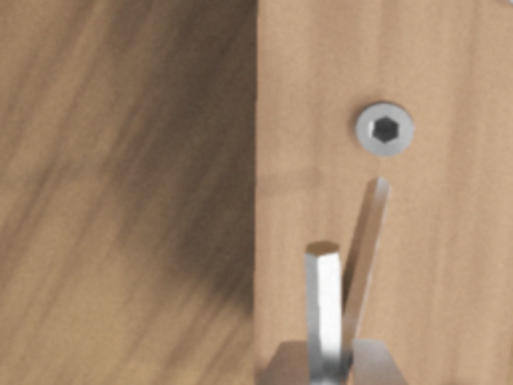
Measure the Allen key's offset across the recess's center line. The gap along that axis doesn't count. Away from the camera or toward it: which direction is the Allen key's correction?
Toward the camera.

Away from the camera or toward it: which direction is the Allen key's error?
Away from the camera.
